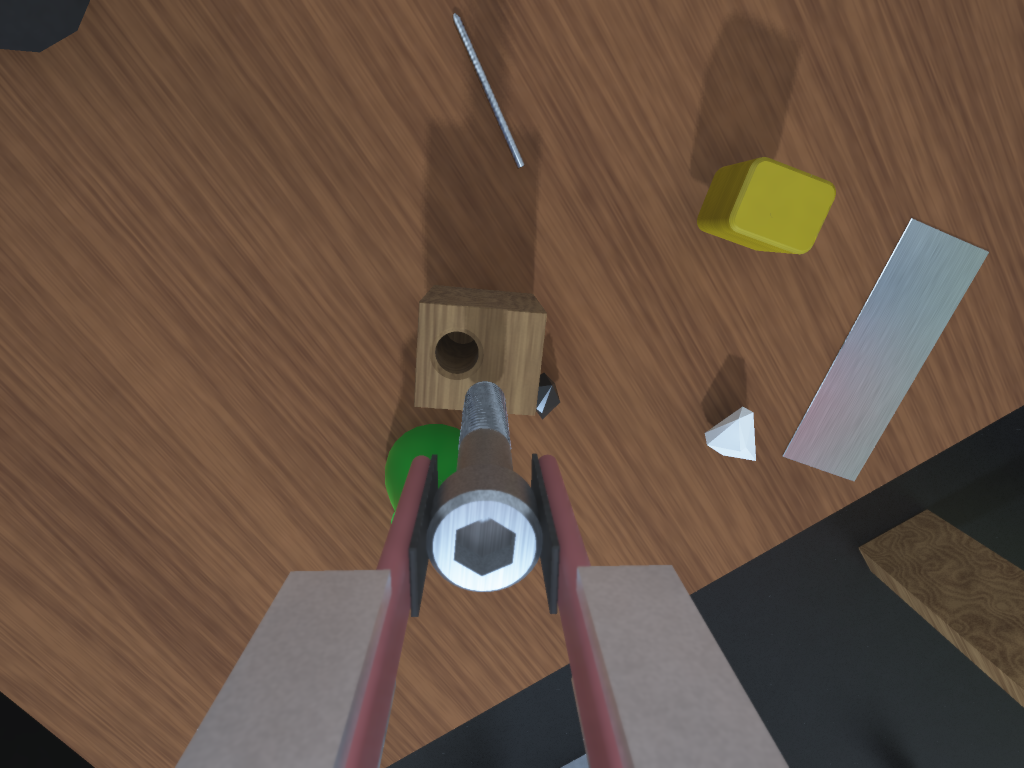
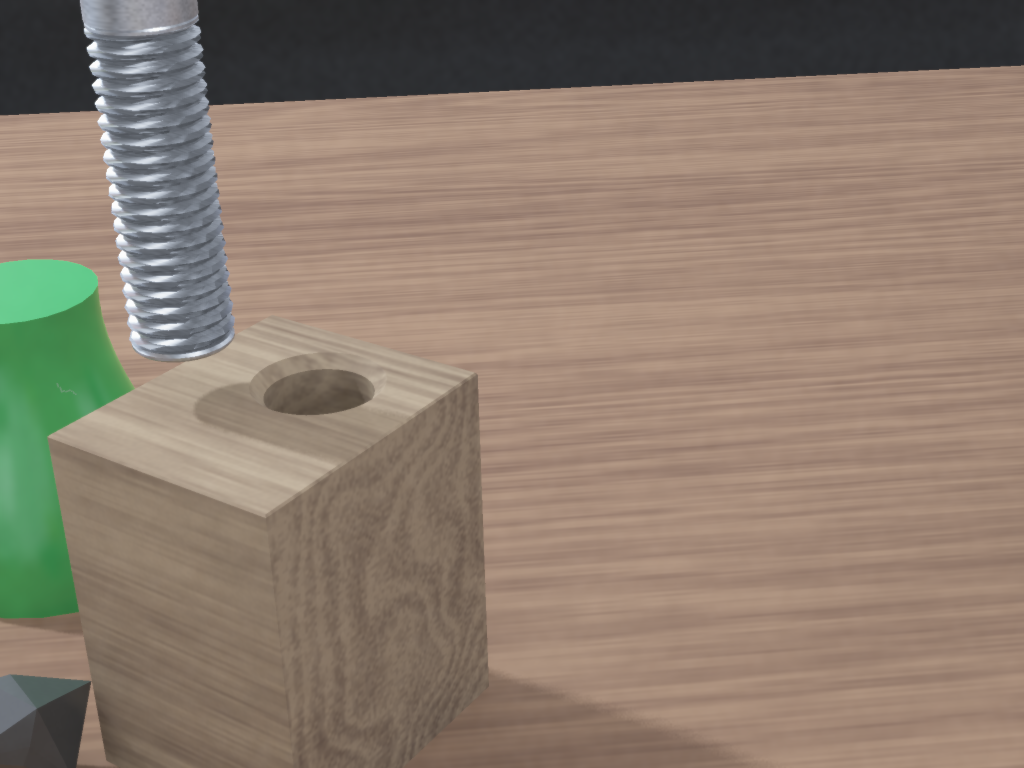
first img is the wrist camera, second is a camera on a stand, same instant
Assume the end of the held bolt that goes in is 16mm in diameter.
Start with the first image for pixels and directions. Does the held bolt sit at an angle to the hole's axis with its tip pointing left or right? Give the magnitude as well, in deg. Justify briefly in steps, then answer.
Tip at (484, 399)
50 mm back along its center line: (484, 454)
If it were straight, that would be at (484, 454)
The difference has a component of 0.0 px right
At about 3.4 px/mm, that's 0.0 / 3.4 = 0.0 mm
Its back end leans asin(0.0 / 50) = 0° that way
Answer: 0 degrees
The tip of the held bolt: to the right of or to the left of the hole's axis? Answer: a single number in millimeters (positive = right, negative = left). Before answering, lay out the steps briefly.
Tip at (484, 399), hole at (456, 354)
Gap along the axis ≈ 8.5 mm
Pushed straight in, it lands at (484, 393)
Its miss has a component of 31.8 px right
Scale that way ≈ 2.52 px/mm
Offset = 31.8 / 2.52 = 12.6 mm
Answer: 12.6
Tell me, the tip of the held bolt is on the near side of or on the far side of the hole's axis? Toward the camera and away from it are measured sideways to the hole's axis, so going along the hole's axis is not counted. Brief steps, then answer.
The first image: tip at (484, 399), hole at (456, 354)
The second image: tip at (184, 341), hole at (318, 382)
Let g be the gap along the axis, d the offset away from the first image's camera, and s the offset to the right in the first image
s ≈ 12.6 mm
In the first image it looks 14.9 mm out along the axis: 0.24 g + 0.96 d - 0.12 s = 14.9
In the second image it looks 8.0 mm out along the axis: 0.89 g + 0.31 d - 0.33 s = 8.0
Solving: g = 8.4 mm, d = 15.0 mm
Answer: Far side
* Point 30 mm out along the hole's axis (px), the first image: (452, 375)
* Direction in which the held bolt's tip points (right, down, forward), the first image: [-0.05, -0.27, 0.96]
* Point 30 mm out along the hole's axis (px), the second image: (301, 199)
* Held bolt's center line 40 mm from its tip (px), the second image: (149, 82)
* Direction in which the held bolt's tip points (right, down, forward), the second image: [0.02, 0.89, 0.46]
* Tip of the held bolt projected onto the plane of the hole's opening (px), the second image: (190, 390)
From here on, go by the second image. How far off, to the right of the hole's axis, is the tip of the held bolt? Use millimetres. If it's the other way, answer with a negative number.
-19.5
